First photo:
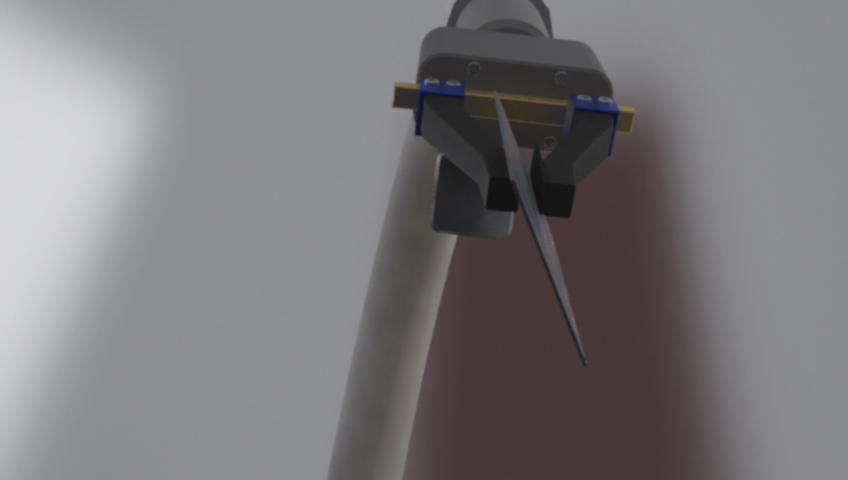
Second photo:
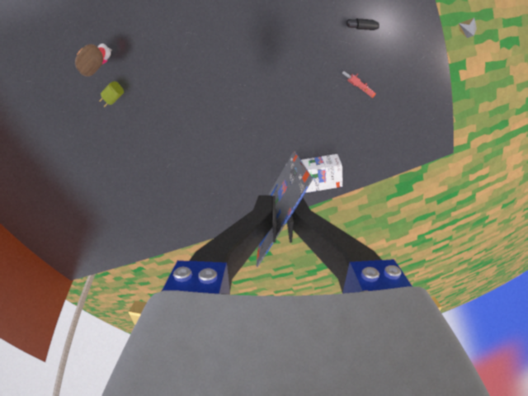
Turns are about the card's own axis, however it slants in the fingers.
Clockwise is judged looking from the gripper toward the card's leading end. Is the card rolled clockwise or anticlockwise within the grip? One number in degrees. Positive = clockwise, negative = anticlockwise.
+28
